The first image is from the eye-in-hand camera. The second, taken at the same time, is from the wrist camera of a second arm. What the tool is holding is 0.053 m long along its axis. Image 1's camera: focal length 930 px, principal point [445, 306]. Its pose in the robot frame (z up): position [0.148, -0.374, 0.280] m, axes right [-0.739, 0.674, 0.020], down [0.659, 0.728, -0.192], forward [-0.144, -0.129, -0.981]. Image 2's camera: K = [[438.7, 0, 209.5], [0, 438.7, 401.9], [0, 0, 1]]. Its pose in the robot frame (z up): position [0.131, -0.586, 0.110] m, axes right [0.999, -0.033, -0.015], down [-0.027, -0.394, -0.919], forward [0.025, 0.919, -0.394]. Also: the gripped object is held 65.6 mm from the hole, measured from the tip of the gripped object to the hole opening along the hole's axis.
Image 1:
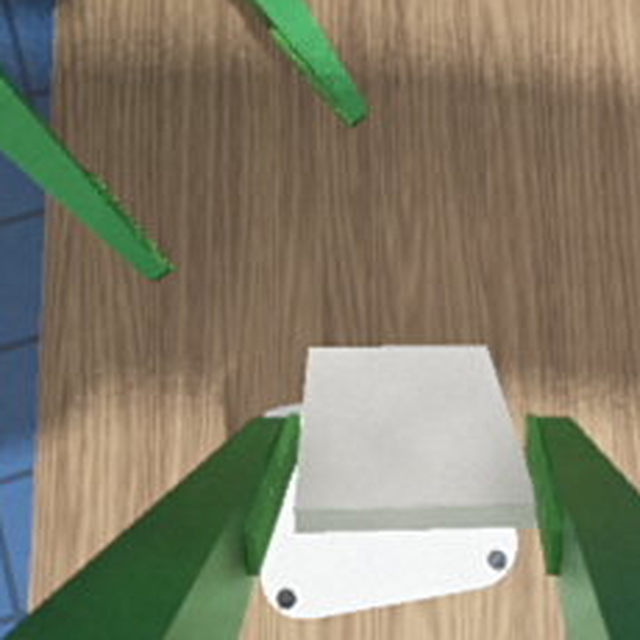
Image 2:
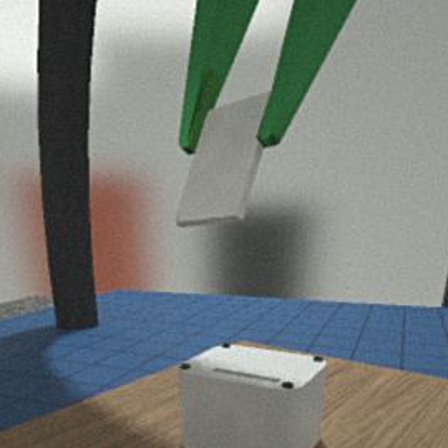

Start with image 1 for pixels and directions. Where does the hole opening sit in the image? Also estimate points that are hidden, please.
[354, 435]
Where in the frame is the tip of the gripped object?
[398, 356]
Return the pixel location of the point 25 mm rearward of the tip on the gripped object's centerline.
[405, 420]
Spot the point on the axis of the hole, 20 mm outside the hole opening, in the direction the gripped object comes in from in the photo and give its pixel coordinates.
[348, 430]
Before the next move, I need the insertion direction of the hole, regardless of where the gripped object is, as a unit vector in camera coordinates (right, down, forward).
[-0.02, 0.19, 0.98]
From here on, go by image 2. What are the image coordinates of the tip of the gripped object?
[206, 221]
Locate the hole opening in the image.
[245, 375]
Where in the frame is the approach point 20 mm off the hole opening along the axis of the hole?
[246, 332]
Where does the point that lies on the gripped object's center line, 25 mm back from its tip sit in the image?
[223, 165]
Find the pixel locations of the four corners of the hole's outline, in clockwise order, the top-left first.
[210, 370], [216, 367], [282, 379], [277, 383]
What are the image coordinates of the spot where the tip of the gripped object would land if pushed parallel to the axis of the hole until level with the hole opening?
[208, 375]
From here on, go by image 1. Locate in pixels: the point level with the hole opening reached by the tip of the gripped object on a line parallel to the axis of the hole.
[405, 392]
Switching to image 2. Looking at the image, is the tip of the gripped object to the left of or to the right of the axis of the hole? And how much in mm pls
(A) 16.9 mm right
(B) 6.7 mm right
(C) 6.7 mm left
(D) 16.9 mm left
D
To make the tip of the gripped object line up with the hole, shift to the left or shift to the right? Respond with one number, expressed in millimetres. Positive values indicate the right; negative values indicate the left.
16.9
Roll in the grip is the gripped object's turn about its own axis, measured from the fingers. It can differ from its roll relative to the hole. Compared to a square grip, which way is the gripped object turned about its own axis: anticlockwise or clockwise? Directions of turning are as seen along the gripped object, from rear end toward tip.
Clockwise
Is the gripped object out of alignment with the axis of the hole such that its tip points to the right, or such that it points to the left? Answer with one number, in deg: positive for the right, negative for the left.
-15.7
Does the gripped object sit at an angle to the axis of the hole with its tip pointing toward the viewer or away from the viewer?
Toward
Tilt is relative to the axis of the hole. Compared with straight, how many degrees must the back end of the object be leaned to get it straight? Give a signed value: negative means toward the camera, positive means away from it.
-29.0°
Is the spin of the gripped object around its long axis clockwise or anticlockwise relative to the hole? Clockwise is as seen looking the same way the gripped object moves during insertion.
Clockwise
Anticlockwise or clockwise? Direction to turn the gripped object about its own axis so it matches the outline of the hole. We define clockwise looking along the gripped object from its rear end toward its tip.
Anticlockwise
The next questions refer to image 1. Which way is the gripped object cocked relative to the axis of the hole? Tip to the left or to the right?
Left
